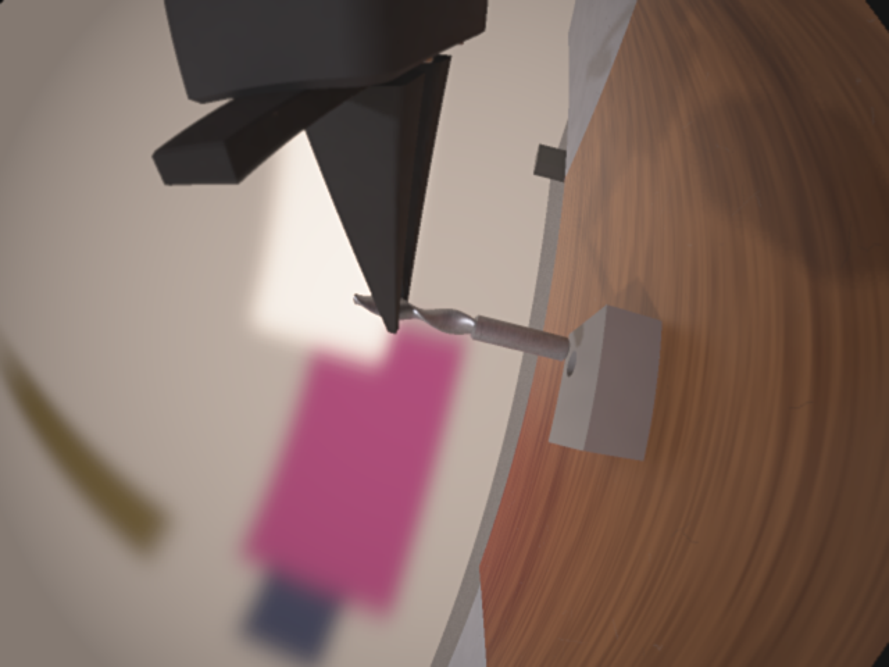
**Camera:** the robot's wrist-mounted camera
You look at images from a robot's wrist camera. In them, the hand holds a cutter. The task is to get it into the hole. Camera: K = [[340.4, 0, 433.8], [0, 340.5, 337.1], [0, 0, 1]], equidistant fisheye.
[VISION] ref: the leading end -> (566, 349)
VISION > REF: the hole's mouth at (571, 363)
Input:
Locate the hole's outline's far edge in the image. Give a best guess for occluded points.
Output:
(568, 362)
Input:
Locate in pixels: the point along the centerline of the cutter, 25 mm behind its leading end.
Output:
(515, 337)
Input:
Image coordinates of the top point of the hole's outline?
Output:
(574, 350)
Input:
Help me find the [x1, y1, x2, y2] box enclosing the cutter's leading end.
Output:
[562, 340, 570, 359]
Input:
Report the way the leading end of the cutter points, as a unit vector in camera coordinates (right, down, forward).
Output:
[0.97, 0.23, -0.05]
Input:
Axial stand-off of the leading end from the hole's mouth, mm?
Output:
8.4 mm
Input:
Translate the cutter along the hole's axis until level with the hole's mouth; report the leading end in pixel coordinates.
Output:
(582, 353)
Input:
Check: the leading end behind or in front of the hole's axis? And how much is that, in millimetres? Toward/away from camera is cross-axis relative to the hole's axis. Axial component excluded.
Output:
Hard to tell from this view: probably between 20.0 mm in front and 9.0 mm in front. I'd look again from closer, or from another side.
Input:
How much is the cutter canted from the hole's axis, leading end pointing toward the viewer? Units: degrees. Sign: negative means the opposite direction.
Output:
-4
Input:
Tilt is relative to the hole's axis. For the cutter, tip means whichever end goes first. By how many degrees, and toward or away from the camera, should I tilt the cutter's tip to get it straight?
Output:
4 degrees, toward the camera.
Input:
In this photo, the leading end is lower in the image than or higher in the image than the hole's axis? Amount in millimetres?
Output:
6.0 mm higher
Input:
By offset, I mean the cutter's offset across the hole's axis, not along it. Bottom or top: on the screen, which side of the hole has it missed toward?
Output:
top
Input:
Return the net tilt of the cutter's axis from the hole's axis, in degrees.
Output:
4
